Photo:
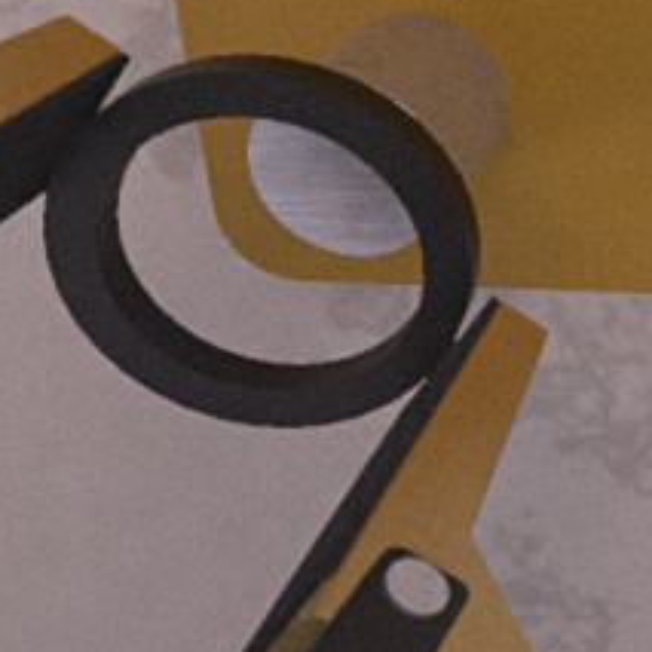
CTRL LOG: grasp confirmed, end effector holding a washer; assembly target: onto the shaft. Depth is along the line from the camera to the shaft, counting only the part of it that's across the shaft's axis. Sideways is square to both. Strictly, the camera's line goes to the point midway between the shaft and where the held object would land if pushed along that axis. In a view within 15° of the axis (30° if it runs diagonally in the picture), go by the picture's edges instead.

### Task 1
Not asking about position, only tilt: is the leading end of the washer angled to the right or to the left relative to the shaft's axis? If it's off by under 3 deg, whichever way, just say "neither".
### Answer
Left
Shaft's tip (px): x=346, y=169
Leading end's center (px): x=279, y=236
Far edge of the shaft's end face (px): x=288, y=228
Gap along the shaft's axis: 15.7 mm
